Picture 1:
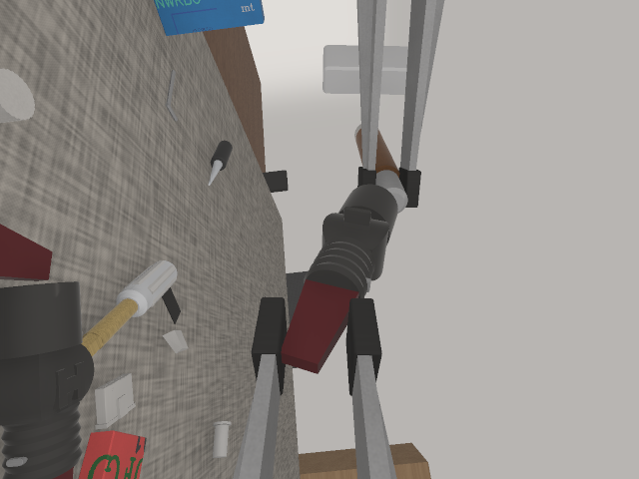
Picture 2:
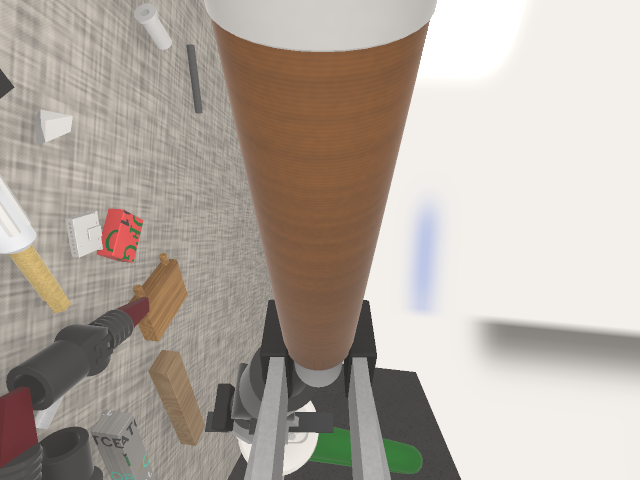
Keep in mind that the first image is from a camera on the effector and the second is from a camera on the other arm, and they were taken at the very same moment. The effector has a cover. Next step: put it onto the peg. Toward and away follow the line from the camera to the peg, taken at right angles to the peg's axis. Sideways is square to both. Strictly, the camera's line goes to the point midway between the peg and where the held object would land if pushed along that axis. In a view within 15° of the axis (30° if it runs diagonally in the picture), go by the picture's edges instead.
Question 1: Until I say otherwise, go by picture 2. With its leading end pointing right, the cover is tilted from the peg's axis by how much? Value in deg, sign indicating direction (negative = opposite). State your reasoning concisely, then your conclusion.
Leading end at (285, 372)
50 mm back along its center line: (257, 400)
If it were straight, that would be at (293, 402)
The difference has a component of 35.8 px left
At about 2.22 px/mm, that's 35.8 / 2.22 = 16.1 mm
Its tail end leans asin(16.1 / 50) = 19° that way, so its leading end points right
Answer: 19
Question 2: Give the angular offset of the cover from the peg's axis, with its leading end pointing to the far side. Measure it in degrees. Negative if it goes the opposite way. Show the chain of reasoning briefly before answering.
Leading end at (285, 372)
50 mm back along its center line: (257, 400)
If it were straight, that would be at (293, 402)
The difference has a component of 6.8 px to the far side
At about 2.35 px/mm, that's 6.8 / 2.35 = 2.9 mm
Its tail end leans asin(2.9 / 50) = 3° that way, so its leading end points to the near side
Answer: -3
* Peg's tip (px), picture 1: (392, 203)
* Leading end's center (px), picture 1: (371, 208)
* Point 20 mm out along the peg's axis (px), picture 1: (400, 224)
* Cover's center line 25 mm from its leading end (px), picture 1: (359, 235)
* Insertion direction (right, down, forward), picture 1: [0.00, -0.55, 0.83]
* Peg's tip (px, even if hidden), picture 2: (318, 364)
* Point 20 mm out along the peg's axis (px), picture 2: (318, 379)
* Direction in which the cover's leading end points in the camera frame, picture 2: [0.33, -0.55, -0.77]
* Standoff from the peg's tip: 6.6 mm
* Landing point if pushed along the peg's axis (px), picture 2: (284, 366)
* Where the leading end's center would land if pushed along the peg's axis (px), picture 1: (370, 201)
